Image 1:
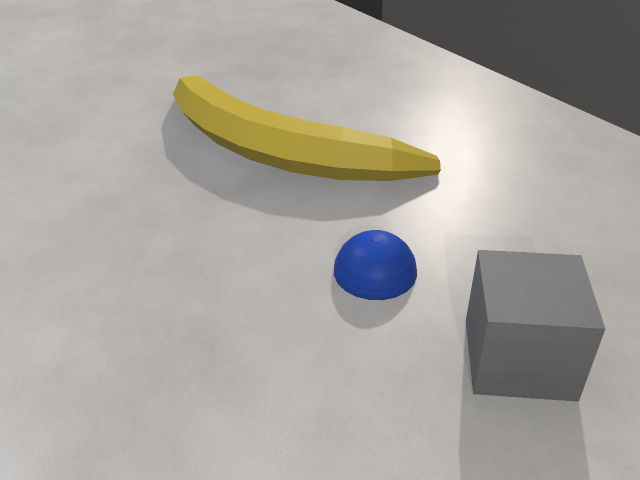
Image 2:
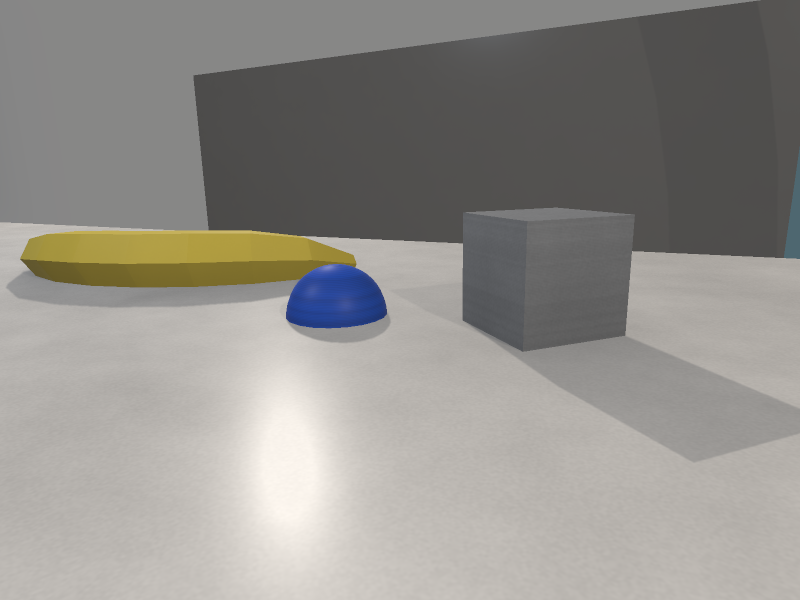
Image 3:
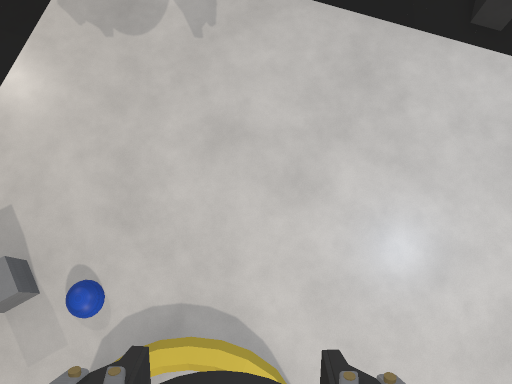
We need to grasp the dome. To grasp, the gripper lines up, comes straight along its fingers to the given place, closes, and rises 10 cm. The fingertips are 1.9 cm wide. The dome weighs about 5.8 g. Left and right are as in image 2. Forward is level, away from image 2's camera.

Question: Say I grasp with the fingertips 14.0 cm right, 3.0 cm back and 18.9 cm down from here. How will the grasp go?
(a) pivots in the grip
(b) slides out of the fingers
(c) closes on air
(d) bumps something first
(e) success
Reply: d
